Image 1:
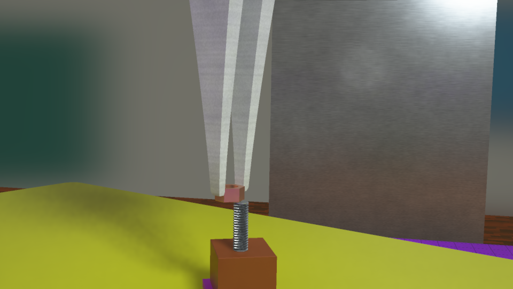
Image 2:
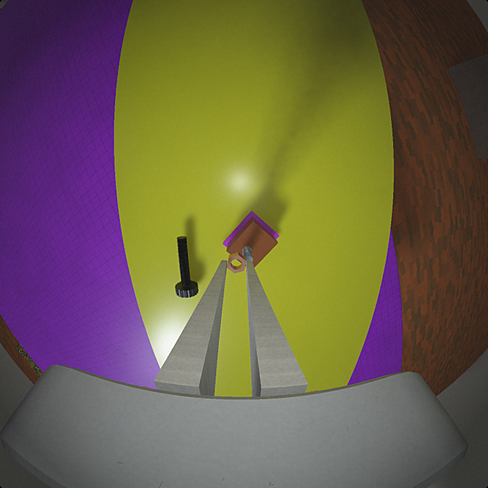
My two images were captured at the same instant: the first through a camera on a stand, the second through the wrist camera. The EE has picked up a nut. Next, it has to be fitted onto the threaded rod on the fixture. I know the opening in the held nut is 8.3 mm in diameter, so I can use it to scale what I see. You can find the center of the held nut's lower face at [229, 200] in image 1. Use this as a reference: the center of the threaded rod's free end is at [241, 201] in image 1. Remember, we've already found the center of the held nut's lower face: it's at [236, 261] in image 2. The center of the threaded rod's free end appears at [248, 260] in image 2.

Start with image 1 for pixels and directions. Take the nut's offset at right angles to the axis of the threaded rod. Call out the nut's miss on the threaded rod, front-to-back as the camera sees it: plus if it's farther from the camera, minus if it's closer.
-6.5 mm
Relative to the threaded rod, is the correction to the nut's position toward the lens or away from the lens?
Away from the lens
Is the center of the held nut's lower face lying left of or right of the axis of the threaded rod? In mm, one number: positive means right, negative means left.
-5.7
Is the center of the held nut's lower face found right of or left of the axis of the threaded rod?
Left
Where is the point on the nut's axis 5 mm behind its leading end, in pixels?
[229, 190]
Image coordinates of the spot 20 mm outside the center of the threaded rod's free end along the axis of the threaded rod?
[241, 162]
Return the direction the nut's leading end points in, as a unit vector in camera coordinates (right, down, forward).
[-0.02, 0.99, 0.11]
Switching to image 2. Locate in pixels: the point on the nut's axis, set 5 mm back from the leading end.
[236, 263]
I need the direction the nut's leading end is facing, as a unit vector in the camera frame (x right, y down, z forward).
[-0.02, -0.29, 0.96]
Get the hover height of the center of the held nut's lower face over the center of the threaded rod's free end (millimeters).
2.1 mm
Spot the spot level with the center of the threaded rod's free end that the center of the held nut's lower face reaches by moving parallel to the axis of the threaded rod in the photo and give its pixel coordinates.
[236, 260]
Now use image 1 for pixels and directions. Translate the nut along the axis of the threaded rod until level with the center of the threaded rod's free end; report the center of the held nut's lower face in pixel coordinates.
[229, 204]
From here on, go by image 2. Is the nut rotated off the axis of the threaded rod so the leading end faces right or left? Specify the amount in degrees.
0.0°
